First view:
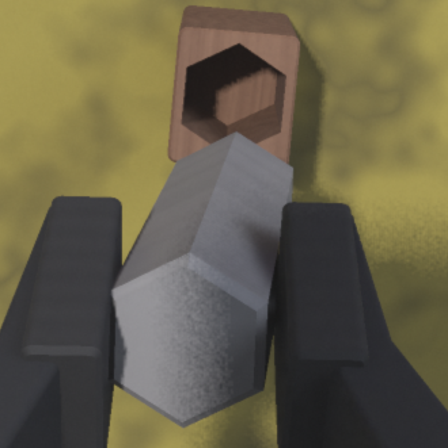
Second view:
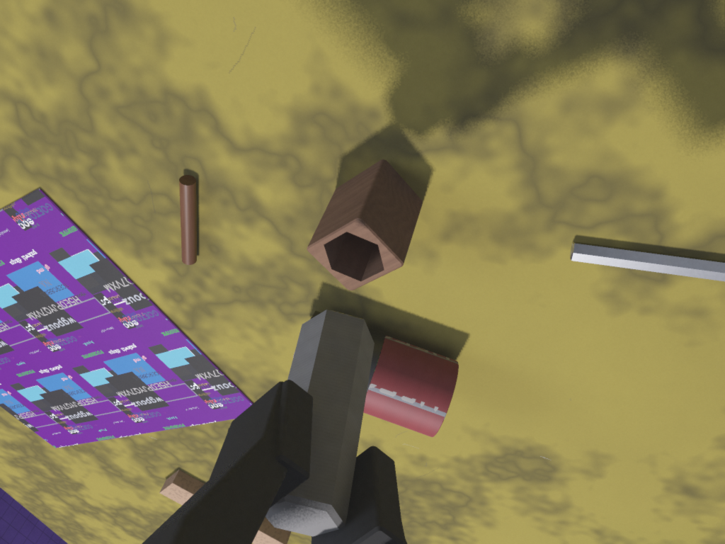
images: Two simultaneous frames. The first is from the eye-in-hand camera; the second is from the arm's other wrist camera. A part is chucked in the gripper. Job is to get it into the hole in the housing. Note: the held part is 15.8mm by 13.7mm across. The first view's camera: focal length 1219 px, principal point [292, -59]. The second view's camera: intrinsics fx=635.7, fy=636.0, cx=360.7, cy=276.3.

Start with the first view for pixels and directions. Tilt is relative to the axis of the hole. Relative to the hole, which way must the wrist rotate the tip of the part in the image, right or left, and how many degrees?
Left, 7 degrees
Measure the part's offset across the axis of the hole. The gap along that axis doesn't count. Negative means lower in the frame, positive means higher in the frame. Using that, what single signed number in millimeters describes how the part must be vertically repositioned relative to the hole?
+6 mm
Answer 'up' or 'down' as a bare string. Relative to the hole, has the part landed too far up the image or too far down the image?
down
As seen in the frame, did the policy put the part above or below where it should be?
Below
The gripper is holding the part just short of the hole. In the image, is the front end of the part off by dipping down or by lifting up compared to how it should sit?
up
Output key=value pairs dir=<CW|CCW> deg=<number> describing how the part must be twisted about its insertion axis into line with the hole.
dir=CW deg=3
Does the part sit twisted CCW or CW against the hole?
It sits twisted 3° CCW.
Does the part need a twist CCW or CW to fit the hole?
It needs a 3° twist CW.
